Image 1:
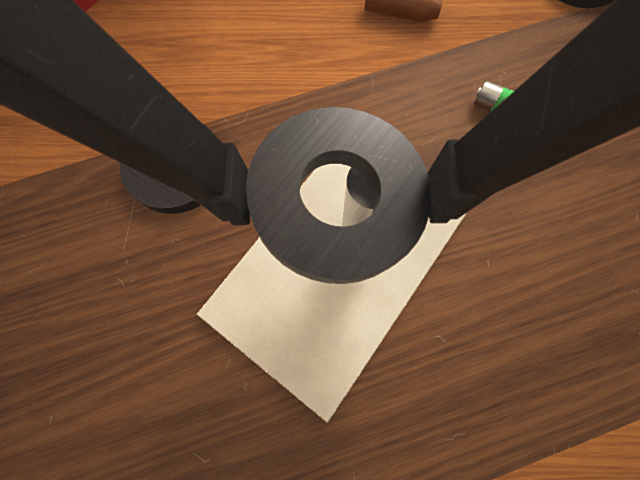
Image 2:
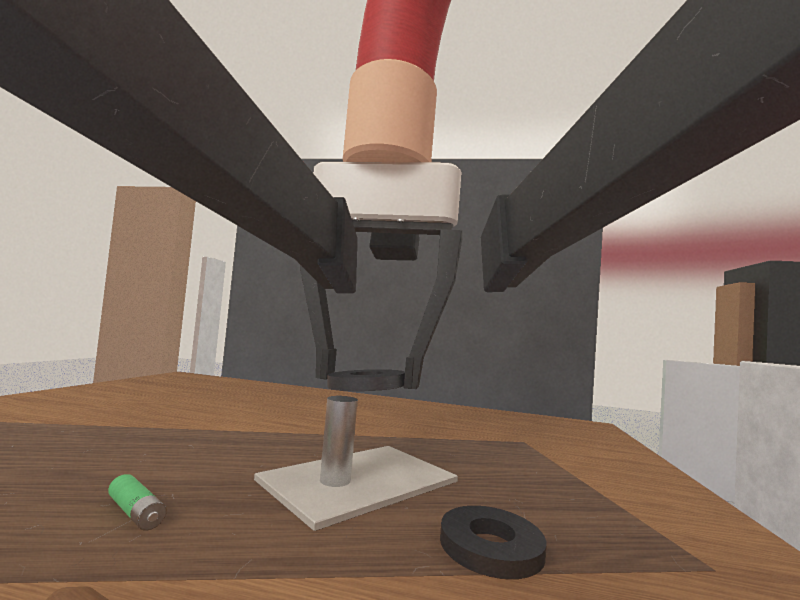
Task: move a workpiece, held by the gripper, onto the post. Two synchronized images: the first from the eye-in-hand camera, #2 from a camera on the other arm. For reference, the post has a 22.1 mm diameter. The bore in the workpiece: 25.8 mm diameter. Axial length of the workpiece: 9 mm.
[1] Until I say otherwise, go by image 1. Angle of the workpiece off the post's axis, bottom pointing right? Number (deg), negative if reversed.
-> -6.1

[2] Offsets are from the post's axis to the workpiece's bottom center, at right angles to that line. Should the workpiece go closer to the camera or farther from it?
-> Farther

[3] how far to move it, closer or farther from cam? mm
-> farther, 13.1 mm

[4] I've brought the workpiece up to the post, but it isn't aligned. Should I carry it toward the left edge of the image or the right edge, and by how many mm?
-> The right edge, 12.5 mm

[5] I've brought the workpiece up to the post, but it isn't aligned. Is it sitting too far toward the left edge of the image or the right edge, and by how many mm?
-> The left edge, 12.5 mm

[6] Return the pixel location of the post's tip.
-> [376, 181]

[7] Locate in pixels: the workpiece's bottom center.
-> [337, 198]

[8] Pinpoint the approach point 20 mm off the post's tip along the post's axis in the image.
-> [384, 154]

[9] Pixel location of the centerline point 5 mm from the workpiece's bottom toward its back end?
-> [339, 192]

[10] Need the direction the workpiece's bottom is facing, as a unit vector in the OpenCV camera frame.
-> [-0.09, 0.27, 0.96]

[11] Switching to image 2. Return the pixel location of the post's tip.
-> [342, 398]

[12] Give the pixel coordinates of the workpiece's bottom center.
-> [367, 385]

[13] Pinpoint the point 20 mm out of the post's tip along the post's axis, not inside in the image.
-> [345, 371]

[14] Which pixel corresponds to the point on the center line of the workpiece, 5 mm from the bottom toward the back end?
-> [367, 378]

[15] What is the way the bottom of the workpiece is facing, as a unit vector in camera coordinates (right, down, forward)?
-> [0.02, 1.00, -0.07]

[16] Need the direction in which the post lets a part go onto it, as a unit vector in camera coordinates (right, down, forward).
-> [-0.08, 1.00, -0.05]

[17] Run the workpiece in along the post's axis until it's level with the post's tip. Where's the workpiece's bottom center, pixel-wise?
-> [366, 398]

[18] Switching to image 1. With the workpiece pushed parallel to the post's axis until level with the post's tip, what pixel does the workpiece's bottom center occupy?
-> [336, 208]

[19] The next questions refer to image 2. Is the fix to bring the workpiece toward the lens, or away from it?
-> Toward the lens, 5.9 mm.

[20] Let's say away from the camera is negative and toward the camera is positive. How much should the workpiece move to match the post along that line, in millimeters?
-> +5.9 mm
